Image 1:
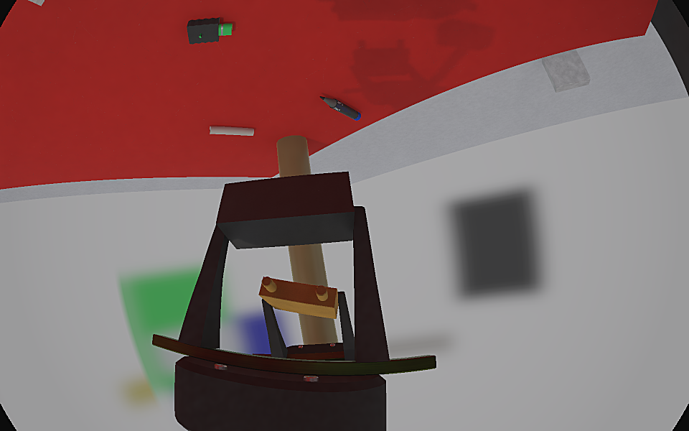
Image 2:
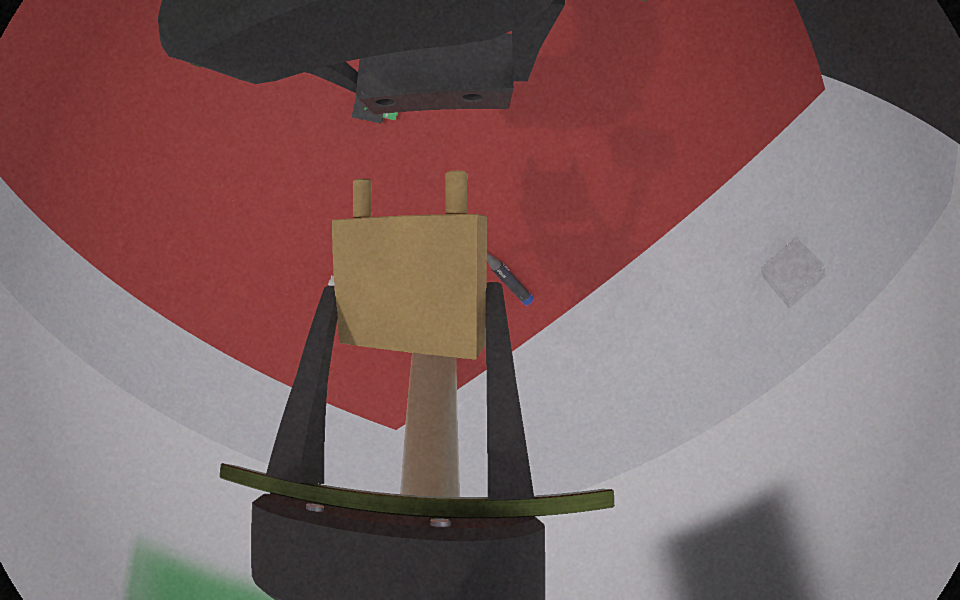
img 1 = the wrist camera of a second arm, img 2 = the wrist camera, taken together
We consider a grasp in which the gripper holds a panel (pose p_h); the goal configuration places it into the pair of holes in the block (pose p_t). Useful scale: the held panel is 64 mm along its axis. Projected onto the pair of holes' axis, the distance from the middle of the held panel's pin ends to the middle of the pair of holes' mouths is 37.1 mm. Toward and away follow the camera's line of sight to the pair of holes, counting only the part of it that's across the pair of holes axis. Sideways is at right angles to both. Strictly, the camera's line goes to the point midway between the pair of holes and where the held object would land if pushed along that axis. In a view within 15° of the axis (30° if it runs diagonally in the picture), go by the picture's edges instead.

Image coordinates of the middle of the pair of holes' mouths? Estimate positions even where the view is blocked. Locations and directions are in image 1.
[287, 232]

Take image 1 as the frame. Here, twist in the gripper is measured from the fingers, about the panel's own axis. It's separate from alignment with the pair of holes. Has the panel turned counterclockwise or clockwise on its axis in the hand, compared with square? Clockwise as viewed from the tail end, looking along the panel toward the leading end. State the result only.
counterclockwise

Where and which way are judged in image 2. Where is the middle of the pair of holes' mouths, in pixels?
[427, 99]

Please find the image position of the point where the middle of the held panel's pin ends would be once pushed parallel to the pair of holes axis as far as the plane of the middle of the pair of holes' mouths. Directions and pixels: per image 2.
[409, 82]

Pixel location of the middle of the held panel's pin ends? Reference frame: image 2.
[406, 175]

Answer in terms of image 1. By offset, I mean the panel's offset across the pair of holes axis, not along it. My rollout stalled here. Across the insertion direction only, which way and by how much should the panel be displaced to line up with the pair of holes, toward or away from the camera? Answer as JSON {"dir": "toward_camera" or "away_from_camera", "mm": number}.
{"dir": "away_from_camera", "mm": 16.0}

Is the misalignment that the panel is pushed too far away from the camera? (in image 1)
No

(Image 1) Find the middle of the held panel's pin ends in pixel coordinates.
[292, 286]

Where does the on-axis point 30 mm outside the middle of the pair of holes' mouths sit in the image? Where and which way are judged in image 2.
[426, 165]

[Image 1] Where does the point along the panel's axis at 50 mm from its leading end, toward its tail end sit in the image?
[304, 303]

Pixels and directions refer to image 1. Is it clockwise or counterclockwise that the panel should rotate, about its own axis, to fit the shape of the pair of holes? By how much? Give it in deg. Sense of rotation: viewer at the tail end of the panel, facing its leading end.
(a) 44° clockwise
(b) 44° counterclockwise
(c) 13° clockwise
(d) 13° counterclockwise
c

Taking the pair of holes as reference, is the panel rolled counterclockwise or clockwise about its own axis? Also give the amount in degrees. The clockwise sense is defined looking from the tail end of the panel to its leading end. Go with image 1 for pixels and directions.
counterclockwise, 13°

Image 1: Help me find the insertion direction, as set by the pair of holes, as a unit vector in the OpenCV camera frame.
[0.00, -0.55, -0.83]

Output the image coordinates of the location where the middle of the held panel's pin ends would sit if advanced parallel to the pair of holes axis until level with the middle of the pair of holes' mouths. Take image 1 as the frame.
[279, 265]

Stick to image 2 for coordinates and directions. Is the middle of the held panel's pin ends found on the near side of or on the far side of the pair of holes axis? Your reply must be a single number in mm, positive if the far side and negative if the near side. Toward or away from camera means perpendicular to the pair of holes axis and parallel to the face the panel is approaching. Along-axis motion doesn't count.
-18.4

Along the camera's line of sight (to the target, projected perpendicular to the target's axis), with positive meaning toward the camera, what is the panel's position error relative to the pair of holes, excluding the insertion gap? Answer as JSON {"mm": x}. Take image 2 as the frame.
{"mm": 18.4}

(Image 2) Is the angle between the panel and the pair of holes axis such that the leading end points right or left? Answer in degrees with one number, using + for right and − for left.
0
